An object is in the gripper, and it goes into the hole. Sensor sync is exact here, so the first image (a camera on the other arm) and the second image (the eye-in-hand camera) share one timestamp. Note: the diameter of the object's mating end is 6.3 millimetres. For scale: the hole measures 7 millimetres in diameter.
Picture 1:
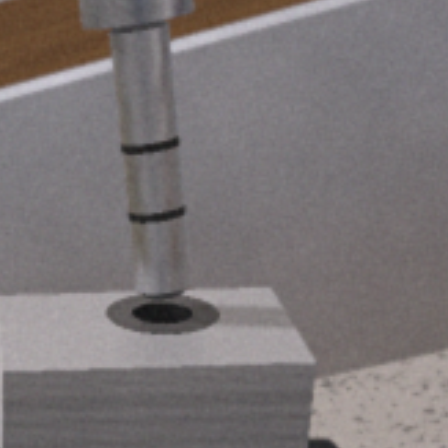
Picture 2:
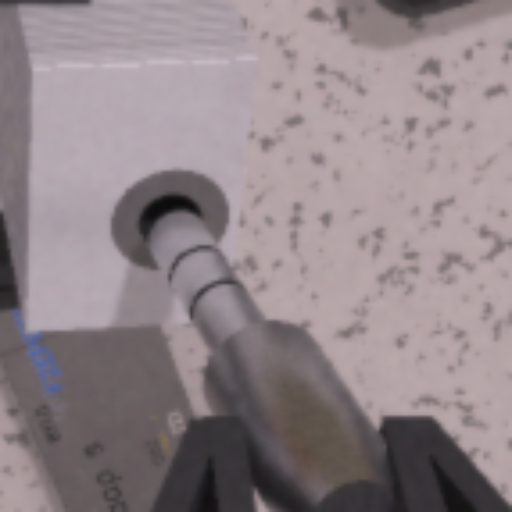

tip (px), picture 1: (165, 294)
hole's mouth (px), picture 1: (162, 313)
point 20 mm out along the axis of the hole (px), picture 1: (171, 138)
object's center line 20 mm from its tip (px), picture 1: (147, 115)
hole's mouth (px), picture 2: (170, 221)
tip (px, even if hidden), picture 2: (174, 234)
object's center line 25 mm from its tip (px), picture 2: (246, 349)
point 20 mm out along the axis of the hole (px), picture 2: (204, 332)
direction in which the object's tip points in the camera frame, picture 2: [-0.22, -0.57, 0.79]
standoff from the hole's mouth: 2 mm
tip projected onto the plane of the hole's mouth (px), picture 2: (170, 222)
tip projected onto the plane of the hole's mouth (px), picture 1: (164, 313)

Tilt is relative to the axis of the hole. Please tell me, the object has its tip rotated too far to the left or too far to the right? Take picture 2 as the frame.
Too far to the left.

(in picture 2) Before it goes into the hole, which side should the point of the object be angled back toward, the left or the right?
It should be angled back toward the right.

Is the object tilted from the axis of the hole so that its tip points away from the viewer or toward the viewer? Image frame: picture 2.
away

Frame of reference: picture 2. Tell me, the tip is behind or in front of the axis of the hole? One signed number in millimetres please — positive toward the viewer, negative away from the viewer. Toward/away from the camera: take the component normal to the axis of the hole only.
0
